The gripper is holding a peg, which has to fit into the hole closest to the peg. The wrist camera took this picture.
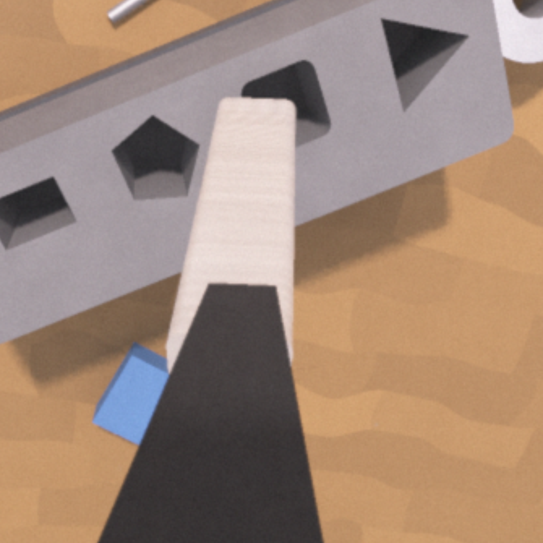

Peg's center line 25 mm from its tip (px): [252, 175]
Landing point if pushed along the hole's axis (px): [251, 128]
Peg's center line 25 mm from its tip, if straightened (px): [270, 156]

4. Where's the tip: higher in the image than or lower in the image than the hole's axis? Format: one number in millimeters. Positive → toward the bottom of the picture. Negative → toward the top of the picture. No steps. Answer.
5.2

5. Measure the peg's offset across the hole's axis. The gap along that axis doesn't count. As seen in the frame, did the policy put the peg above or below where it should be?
Below

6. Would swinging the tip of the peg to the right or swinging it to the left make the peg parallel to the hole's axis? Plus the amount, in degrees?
11 degrees left

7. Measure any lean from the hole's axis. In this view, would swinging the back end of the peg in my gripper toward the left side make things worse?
Yes

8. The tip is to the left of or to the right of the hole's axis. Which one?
Left

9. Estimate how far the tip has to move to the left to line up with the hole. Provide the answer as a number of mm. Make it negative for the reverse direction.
-10.9
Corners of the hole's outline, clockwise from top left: [237, 86], [311, 56], [334, 132], [263, 160]
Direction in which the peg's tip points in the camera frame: [0.04, -0.65, 0.76]

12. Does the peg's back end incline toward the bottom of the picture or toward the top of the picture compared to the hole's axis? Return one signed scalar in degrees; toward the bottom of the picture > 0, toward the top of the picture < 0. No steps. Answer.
12

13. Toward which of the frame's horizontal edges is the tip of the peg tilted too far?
Toward the top edge
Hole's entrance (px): [286, 109]
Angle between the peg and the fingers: 0 degrees

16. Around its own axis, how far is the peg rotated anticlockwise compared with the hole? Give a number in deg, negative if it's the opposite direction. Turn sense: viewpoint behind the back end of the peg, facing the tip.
-20

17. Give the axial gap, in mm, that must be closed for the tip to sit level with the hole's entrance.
Can't tell exactly from nearly end-on: roughly 5 to 30 mm. A side view would help.
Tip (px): [256, 135]
